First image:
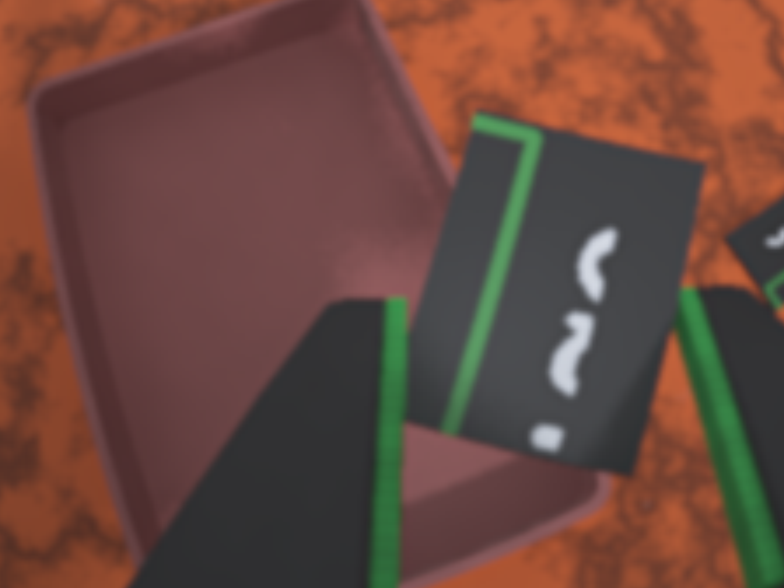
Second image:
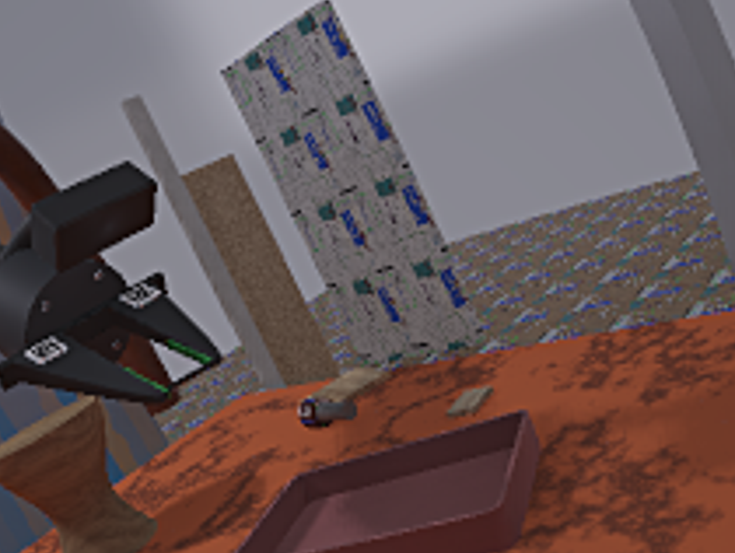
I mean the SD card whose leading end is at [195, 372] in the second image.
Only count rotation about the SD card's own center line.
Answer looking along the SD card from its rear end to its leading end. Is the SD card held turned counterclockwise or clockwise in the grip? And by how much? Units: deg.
Counterclockwise, 4°
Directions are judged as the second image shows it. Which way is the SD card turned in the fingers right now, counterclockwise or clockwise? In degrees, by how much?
Clockwise, 4°
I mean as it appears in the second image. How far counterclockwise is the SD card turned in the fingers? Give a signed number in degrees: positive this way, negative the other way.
-4
